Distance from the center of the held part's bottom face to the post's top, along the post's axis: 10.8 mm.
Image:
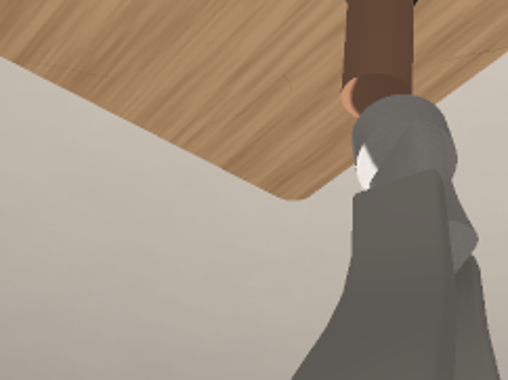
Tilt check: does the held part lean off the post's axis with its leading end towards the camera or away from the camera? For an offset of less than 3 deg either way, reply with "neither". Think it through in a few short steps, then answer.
Leading end at [399, 137]
10 mm back along its center line: [406, 163]
If it were straight, that would be at [398, 176]
The difference has a component of 10.5 px towards the camera
At about 3.21 px/mm, that's 10.5 / 3.21 = 3.3 mm
Its tail end leans asin(3.3 / 10) = 19° that way, so its leading end points away from the camera
Answer: Away

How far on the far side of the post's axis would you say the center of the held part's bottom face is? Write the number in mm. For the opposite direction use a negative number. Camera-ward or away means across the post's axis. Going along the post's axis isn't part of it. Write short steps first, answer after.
Leading end at [399, 137], post at [376, 98]
Gap along the axis ≈ 10.8 mm
Pushed straight on, it lands at [400, 97]
Its miss has a component of 1.5 px towards the camera
Scale that way ≈ 3.3 px/mm
Offset = 1.5 / 3.3 = 0.5 mm
Answer: -0.5

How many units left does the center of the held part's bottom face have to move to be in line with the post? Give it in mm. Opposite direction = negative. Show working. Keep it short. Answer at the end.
Leading end at [399, 137], post at [376, 98]
Gap along the axis ≈ 10.8 mm
Pushed straight on, it lands at [400, 97]
Its miss has a component of 23.9 px right
Scale that way ≈ 4.8 px/mm
Offset = 23.9 / 4.8 = 5.0 mm
Answer: 5.0

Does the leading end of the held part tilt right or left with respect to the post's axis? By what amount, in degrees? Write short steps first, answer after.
Leading end at [399, 137]
10 mm back along its center line: [406, 163]
If it were straight, that would be at [398, 176]
The difference has a component of 7.3 px right
At about 5.11 px/mm, that's 7.3 / 5.11 = 1.4 mm
Its tail end leans asin(1.4 / 10) = 8° that way, so its leading end points left
Answer: Left, 8 deg

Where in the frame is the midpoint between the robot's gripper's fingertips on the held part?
[417, 229]

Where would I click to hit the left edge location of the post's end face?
[341, 97]

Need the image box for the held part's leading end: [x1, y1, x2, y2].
[351, 93, 448, 178]

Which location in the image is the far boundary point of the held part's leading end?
[400, 178]

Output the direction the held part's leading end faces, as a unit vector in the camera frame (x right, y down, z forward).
[-0.11, -0.61, 0.78]

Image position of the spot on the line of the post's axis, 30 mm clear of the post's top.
[372, 214]

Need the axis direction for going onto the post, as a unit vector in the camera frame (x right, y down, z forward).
[0.04, -0.84, 0.54]
